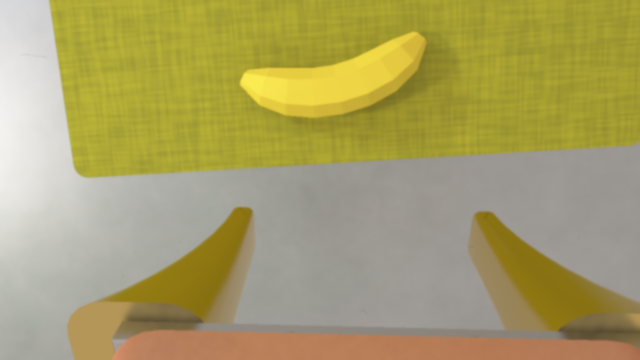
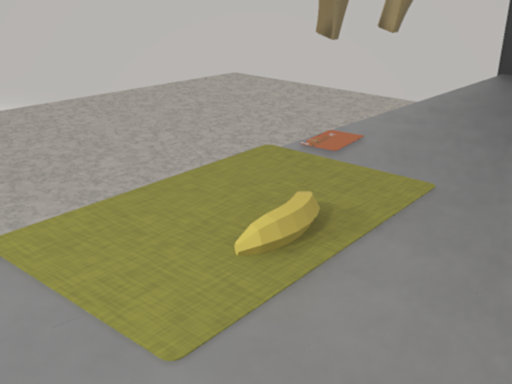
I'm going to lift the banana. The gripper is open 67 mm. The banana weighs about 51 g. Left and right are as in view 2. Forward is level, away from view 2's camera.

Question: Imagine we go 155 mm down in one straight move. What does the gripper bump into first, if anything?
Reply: Nothing
